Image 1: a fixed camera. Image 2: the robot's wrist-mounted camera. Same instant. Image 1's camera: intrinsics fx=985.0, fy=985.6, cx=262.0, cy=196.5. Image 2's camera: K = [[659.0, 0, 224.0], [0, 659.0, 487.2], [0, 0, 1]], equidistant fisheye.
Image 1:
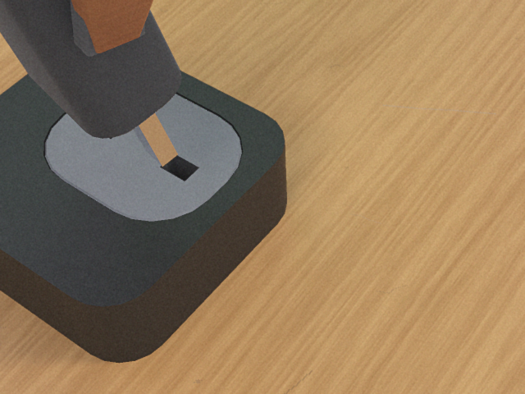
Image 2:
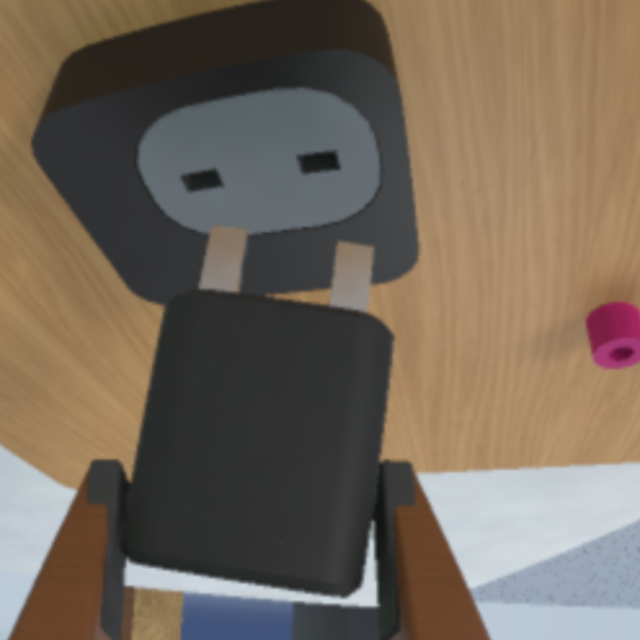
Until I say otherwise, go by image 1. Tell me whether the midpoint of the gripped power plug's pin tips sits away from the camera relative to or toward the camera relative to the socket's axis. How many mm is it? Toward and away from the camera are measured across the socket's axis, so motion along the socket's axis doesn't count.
7.3 mm toward
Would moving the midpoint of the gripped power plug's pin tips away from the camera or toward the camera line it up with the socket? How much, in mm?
7.3 mm away
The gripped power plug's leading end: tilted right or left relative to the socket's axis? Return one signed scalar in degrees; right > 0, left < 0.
14
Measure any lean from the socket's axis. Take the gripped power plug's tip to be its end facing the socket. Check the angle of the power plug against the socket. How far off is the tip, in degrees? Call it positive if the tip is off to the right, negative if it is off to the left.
+14°
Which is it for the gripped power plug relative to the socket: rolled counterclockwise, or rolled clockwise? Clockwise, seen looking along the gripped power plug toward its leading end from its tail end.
Clockwise
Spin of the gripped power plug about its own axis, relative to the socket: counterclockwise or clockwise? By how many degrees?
15 degrees clockwise
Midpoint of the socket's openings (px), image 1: (142, 146)
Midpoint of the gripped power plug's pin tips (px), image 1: (135, 128)
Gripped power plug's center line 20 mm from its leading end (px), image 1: (96, 62)
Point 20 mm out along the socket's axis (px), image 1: (129, 80)
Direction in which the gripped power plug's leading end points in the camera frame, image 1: [0.28, 0.59, 0.76]
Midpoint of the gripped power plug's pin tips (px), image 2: (292, 237)
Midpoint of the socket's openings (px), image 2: (259, 171)
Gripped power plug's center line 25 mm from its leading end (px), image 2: (272, 370)
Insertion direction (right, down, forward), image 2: [0.06, -0.94, 0.33]
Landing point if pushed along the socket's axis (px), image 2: (293, 186)
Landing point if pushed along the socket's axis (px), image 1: (143, 170)
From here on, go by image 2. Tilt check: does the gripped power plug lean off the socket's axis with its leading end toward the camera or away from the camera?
Toward
